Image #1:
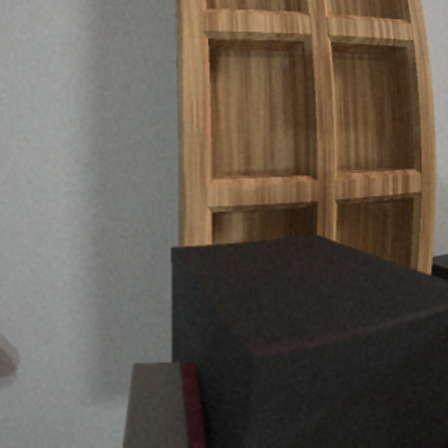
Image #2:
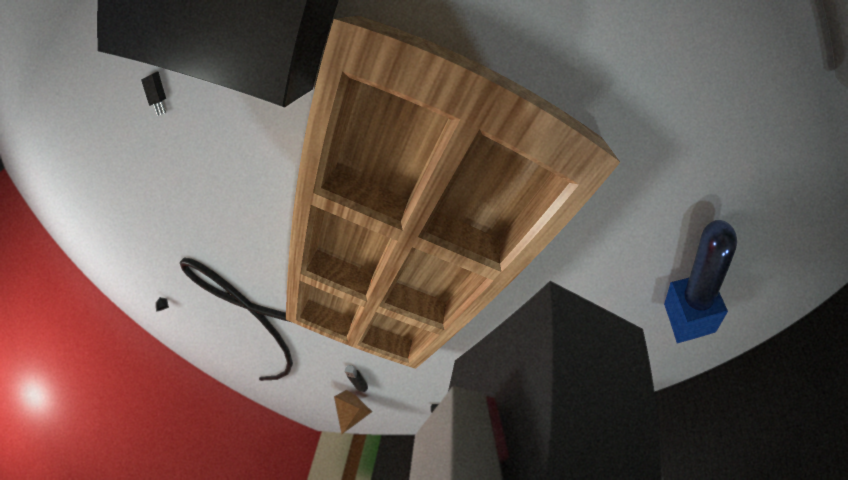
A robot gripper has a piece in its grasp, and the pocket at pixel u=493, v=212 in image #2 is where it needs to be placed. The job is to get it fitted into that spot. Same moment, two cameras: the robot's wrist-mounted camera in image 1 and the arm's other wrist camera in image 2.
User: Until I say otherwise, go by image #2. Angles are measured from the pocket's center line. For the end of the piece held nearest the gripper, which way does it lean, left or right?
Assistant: left
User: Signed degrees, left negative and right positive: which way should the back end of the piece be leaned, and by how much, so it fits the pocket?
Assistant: +4°
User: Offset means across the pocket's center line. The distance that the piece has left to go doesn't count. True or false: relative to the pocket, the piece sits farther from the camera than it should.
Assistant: True
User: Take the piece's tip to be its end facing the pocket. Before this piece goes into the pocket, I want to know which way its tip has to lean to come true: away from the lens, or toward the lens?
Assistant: Toward the lens
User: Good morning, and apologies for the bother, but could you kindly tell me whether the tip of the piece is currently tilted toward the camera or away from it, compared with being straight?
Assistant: Away
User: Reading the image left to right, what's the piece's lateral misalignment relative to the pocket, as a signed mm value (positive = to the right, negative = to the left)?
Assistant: +12 mm
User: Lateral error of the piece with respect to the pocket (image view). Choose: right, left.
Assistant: Right
